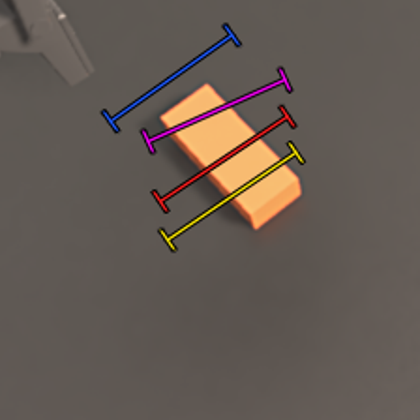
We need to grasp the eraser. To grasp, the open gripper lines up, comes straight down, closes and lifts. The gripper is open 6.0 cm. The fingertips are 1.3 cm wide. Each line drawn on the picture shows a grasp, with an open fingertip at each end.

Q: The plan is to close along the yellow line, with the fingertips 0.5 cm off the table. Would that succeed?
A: Yes
